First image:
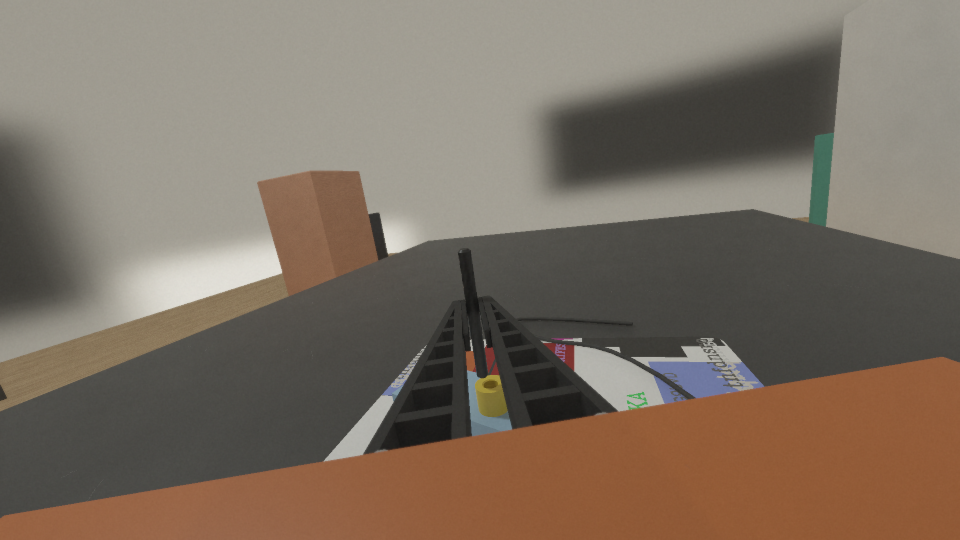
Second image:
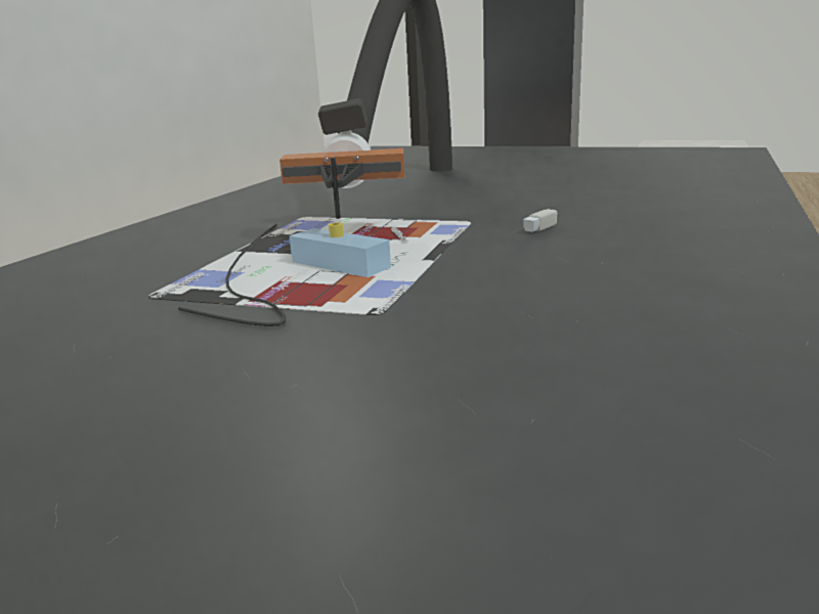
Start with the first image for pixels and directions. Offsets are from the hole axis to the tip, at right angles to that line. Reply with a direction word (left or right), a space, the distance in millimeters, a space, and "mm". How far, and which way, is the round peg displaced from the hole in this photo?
left 3.1 mm

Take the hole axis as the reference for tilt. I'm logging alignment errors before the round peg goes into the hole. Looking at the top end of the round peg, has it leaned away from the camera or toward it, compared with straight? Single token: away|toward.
toward
